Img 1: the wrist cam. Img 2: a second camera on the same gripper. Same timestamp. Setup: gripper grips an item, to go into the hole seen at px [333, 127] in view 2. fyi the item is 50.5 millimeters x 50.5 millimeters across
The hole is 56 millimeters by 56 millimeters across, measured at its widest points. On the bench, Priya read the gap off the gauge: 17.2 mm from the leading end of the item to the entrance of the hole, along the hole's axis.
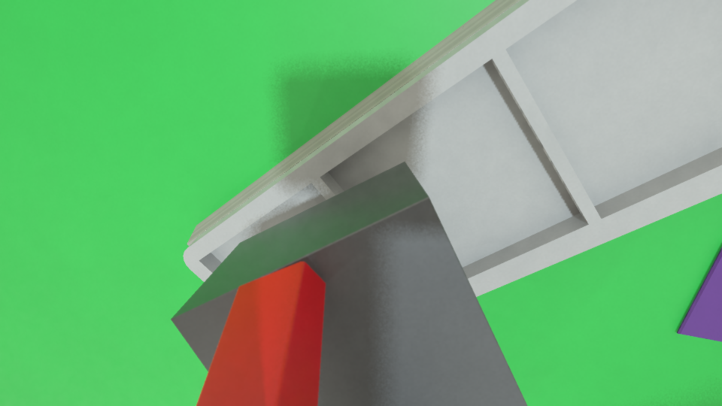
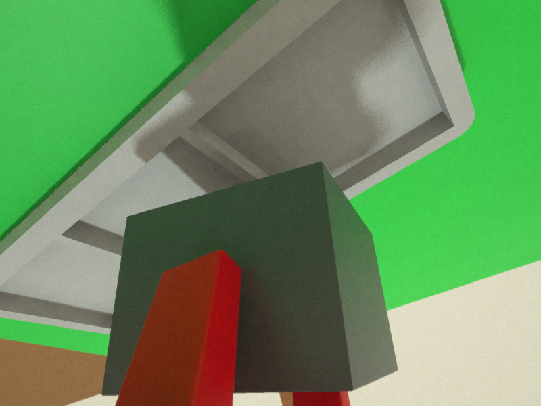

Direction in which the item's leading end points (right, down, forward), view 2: [-0.05, -0.90, 0.43]
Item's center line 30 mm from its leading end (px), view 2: (269, 341)

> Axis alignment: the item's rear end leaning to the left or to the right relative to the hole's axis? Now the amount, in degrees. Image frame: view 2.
Left, 11°

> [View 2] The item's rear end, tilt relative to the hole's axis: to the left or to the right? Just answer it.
Left
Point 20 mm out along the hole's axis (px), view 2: (357, 178)
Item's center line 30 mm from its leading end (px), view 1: (360, 345)

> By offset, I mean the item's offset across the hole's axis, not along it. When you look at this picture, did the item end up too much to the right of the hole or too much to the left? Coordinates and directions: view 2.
left

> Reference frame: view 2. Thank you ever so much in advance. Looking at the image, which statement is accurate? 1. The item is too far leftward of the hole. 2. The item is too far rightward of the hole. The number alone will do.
1
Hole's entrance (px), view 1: (305, 281)
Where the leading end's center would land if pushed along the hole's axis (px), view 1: (369, 244)
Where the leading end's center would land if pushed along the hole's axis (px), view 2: (255, 181)

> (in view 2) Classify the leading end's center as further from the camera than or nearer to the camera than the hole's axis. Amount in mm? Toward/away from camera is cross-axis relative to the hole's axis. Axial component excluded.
Further, 11 mm

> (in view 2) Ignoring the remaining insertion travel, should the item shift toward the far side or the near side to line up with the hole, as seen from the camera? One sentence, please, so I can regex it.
It should shift toward the near side.

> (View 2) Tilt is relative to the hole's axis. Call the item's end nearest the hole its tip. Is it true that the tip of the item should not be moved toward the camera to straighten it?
Yes

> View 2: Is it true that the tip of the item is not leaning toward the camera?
No
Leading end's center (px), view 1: (361, 279)

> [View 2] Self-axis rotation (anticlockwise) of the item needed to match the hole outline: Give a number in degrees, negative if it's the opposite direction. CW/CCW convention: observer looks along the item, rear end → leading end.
10

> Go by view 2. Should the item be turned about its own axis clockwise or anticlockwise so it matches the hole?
Anticlockwise
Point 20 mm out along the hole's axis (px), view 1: (287, 324)
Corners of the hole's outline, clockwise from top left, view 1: (198, 260), (311, 182), (415, 302), (300, 353)
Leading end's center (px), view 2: (264, 225)
